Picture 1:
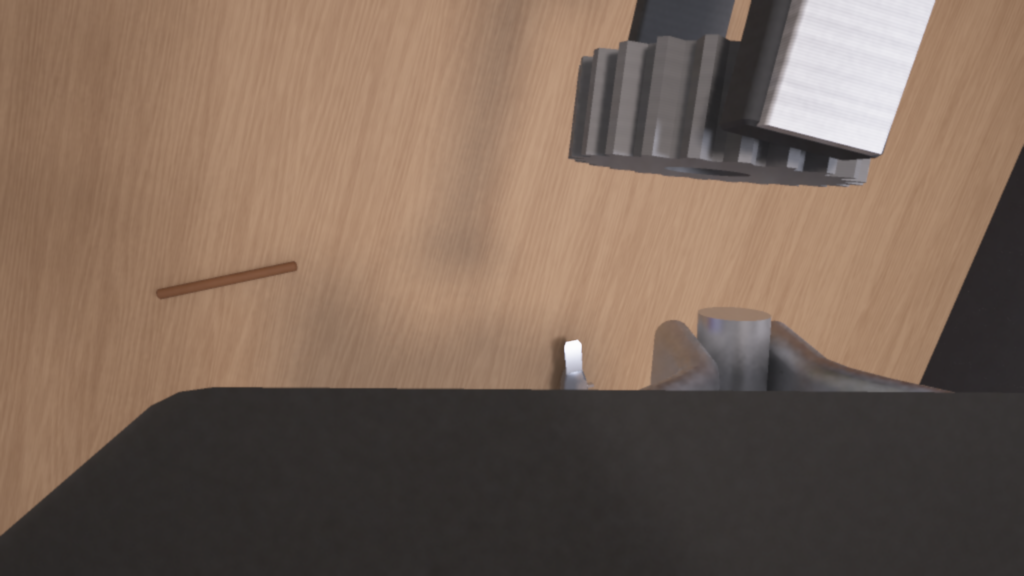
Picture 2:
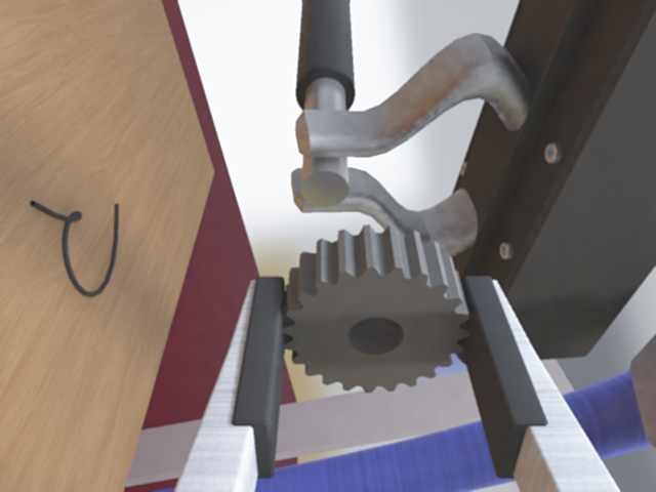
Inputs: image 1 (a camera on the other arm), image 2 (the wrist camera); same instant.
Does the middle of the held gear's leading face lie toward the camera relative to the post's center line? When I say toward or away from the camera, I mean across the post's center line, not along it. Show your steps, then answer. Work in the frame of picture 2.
Picture 2: leading end at (371, 292), post at (324, 189)
Picture 1: leading end at (706, 171), post at (733, 313)
Let g be the gap along the axis, d the offset away from picture 2's camera, and s the offset to the right in picture 2
s ≈ 10.8 mm
In picture 2 it looks 24.6 mm out along the axis: 0.65 g + 0.76 d - 0.04 s = 24.6
In picture 1 it looks 20.8 mm out along the axis: 0.98 g - 0.1 d - 0.17 s = 20.8
Solving: g = 24.3 mm, d = 12.1 mm
Final answer: No

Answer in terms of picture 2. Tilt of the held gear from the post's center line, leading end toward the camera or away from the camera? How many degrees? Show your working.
Leading end at (371, 292)
10 mm back along its center line: (374, 323)
If it were straight, that would be at (374, 326)
The difference has a component of 2.9 px toward the camera
At about 2.6 px/mm, that's 2.9 / 2.6 = 1.1 mm
Its back end leans asin(1.1 / 10) = 6° that way, so its leading end points away from the camera
Final answer: 6° away
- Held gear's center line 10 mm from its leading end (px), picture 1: (717, 102)
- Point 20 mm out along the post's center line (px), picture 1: (740, 199)
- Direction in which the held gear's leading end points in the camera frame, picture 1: [-0.11, 0.98, 0.15]
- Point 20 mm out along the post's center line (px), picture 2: (324, 246)
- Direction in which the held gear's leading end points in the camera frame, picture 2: [0.00, -0.64, 0.77]
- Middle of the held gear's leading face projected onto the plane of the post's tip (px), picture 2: (367, 222)
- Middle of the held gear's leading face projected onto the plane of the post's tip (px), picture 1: (699, 330)

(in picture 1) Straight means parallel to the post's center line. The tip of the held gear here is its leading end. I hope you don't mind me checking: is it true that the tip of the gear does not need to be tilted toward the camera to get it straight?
Yes

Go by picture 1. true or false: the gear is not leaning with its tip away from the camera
true

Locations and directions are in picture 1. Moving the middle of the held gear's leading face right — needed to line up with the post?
Yes

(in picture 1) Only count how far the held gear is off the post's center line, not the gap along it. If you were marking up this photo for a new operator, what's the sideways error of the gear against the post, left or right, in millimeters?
Left, 5.3 mm

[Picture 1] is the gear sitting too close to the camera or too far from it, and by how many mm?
too close to the camera, 15.3 mm

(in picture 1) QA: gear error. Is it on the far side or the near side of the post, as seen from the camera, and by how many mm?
Near side, 15.3 mm
